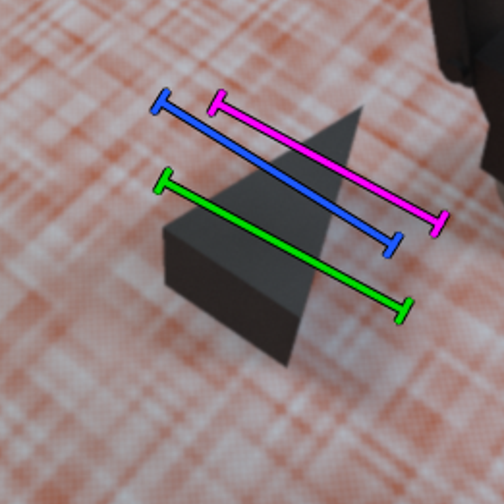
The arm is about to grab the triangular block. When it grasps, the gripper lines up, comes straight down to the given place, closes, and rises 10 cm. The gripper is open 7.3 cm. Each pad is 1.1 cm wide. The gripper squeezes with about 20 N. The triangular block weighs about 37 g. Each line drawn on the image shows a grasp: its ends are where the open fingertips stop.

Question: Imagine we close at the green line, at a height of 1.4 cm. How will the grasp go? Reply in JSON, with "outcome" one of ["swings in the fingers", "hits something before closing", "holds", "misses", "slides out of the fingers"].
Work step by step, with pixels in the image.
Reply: Open fingertips: [163, 181] and [404, 310]
Way in: clear.
The fingers overlap it by 1.9 cm from their tips.
Width at the pads: 2.8 cm
Once gripped, the pads press on it about 20° from head-on.
Weight: about 37 g
Center of mass: [272, 242], 0.2 cm horizontally from the middle of where it's gripped
The pads can hold that.
Answer: {"outcome": "holds"}
